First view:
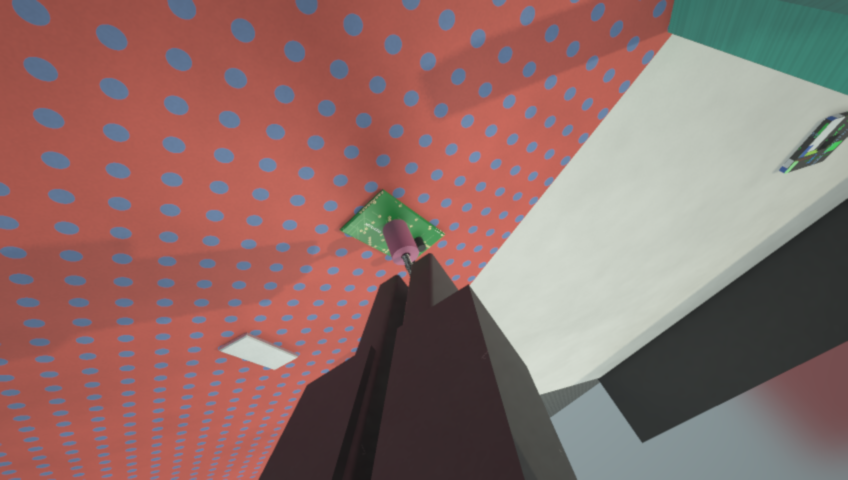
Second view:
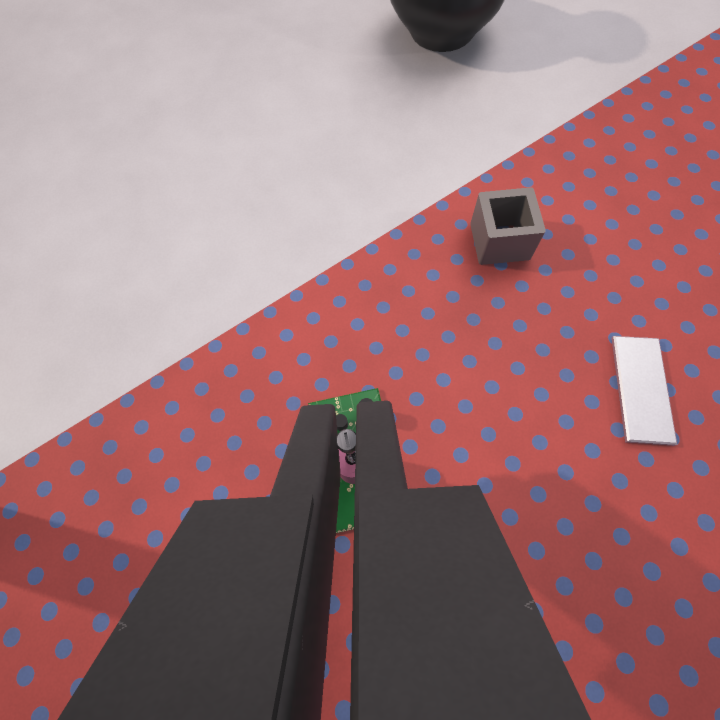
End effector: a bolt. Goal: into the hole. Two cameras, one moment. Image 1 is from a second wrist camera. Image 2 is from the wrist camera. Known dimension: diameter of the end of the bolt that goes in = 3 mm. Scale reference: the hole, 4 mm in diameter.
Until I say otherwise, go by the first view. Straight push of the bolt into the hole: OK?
Yes. It's lined up and straight, so guide it straight in.
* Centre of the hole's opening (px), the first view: x=405, y=255
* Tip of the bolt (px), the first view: x=405, y=256
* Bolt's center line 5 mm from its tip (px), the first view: x=409, y=265
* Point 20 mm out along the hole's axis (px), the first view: x=421, y=295
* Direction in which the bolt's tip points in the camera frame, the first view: [-0.34, -0.68, 0.65]
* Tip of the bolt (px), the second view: x=352, y=457
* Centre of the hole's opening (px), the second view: x=351, y=458
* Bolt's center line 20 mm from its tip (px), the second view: x=348, y=443
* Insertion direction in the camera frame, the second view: [0.04, 0.37, 0.93]
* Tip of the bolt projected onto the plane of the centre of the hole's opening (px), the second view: x=352, y=457
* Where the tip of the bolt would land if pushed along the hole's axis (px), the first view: x=405, y=256
